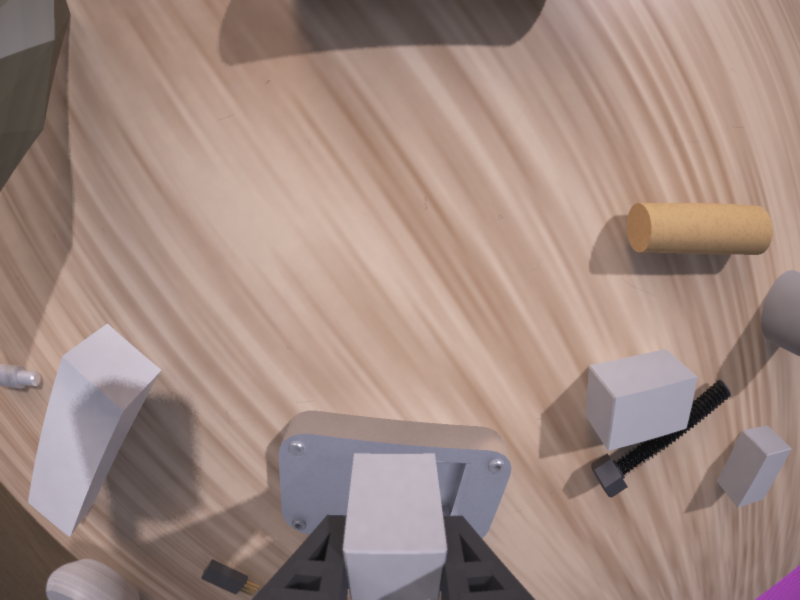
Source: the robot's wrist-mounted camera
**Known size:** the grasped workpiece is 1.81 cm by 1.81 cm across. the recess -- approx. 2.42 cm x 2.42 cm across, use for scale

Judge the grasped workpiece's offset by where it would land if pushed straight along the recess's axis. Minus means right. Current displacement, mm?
6 mm
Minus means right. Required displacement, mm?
-6 mm
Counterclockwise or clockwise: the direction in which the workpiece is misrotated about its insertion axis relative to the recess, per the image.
counterclockwise
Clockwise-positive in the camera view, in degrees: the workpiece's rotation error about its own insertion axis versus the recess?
-7°
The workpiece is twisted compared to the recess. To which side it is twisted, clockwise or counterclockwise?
Counterclockwise
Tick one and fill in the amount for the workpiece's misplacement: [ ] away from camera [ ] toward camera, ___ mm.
Toward camera, 21 mm
